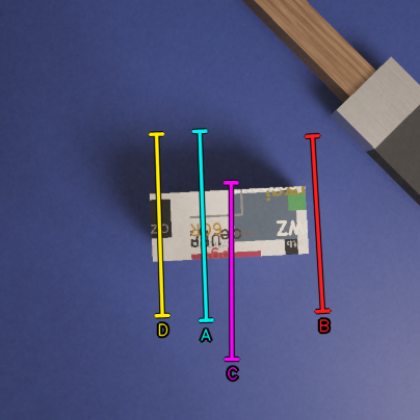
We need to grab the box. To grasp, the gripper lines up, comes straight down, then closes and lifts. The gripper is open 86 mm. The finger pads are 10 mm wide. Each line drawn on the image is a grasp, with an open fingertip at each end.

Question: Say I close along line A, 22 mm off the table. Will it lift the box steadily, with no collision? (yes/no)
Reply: yes
